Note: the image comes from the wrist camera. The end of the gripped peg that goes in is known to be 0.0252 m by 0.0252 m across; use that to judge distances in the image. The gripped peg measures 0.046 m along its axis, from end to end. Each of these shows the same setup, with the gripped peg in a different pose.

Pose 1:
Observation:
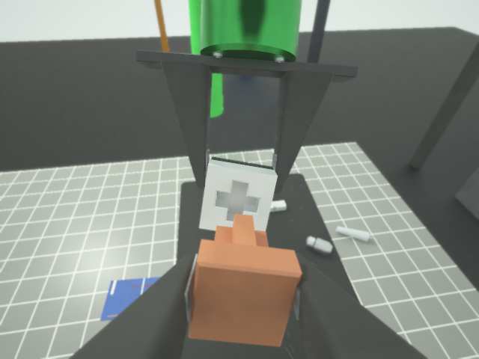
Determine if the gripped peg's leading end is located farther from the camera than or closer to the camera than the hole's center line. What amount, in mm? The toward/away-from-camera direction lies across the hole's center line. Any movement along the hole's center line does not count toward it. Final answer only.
Farther, 8.5 mm
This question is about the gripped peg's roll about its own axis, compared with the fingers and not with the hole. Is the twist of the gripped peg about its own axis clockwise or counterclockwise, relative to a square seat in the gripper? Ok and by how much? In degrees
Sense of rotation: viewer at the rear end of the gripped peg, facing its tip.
Clockwise, 10°
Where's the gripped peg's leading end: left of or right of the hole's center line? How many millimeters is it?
Right, 1.5 mm
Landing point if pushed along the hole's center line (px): (239, 216)
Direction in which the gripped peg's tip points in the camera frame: [-0.01, -0.36, 0.93]
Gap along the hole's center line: 24.8 mm

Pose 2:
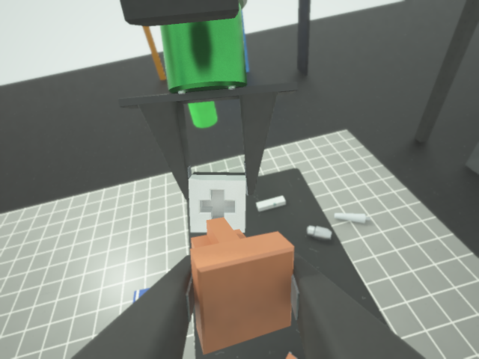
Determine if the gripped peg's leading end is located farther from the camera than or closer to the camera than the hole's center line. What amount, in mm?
Closer, 5.0 mm
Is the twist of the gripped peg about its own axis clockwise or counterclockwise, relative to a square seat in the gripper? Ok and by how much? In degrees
0°
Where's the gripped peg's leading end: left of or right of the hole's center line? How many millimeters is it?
Right, 3.0 mm
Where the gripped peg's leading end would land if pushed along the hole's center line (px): (222, 201)
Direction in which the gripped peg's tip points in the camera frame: [-0.34, -0.26, 0.90]
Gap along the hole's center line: 57.3 mm

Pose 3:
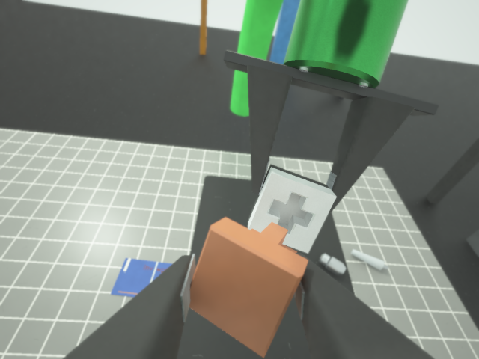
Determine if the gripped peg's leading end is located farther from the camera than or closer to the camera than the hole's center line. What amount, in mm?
Farther, 3.8 mm
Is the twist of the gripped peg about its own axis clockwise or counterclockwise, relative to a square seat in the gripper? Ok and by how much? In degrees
Clockwise, 22°
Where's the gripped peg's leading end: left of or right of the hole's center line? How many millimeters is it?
Left, 13.5 mm
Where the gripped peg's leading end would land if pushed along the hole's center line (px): (269, 223)
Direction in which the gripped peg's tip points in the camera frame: [0.38, -0.11, 0.92]
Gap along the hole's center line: 28.1 mm

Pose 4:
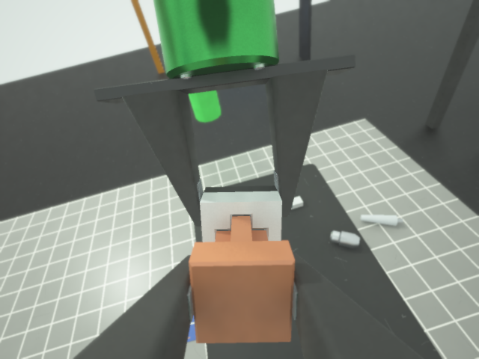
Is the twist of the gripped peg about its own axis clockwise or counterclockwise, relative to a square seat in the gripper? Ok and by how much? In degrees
0°
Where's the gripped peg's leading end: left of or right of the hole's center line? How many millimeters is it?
Left, 0.1 mm
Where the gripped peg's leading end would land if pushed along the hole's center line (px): (241, 238)
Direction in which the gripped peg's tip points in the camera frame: [0.00, -0.30, 0.95]
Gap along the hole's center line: 0.2 mm

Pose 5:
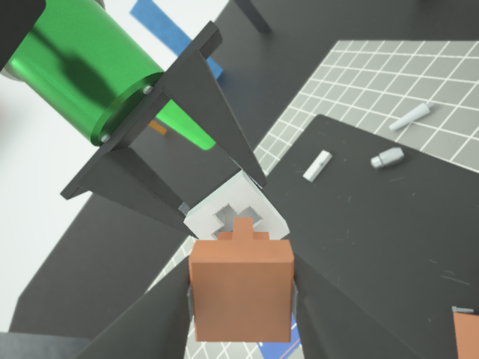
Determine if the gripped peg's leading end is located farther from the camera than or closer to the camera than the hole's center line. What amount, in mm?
Farther, 3.9 mm
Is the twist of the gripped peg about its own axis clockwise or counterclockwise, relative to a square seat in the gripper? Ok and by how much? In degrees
0°
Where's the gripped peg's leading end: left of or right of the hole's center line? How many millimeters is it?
Right, 3.5 mm
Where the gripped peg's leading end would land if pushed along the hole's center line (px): (243, 233)
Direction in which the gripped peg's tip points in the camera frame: [0.03, -0.27, 0.96]
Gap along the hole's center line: 6.4 mm

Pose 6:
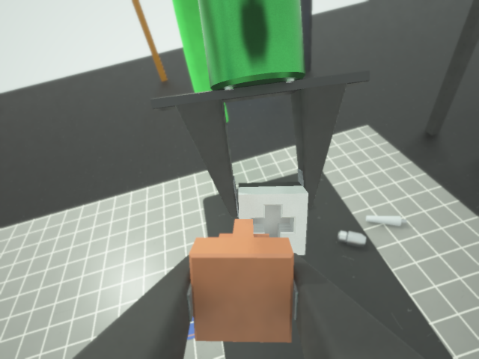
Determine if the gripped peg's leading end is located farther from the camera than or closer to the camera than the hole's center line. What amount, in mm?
Closer, 4.8 mm
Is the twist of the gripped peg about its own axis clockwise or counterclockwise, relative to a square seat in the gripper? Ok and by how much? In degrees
0°
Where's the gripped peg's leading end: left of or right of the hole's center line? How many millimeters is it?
Left, 17.0 mm
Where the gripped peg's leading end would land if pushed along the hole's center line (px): (243, 223)
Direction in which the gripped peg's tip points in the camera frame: [0.04, -0.22, 0.97]
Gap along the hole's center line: 22.3 mm
